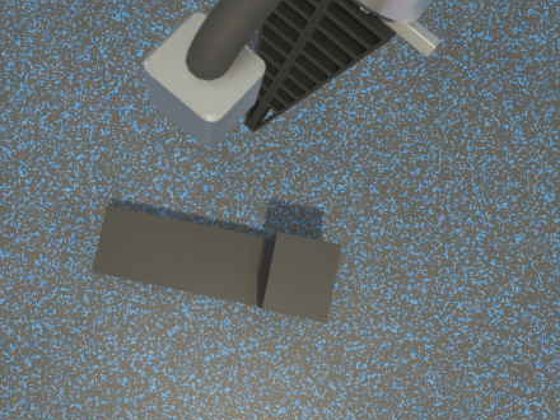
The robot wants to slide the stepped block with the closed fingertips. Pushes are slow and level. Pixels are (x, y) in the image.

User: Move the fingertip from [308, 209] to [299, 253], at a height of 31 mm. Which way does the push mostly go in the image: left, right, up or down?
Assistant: down

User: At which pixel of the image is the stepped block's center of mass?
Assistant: [243, 267]

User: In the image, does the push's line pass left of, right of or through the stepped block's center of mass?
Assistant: Right of it

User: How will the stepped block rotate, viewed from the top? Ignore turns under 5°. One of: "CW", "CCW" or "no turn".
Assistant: CW
